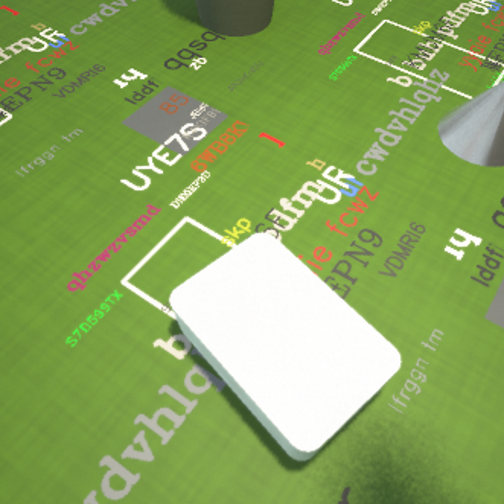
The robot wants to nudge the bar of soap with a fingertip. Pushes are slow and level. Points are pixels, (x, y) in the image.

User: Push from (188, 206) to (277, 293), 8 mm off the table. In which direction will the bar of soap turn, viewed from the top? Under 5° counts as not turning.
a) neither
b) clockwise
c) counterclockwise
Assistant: b
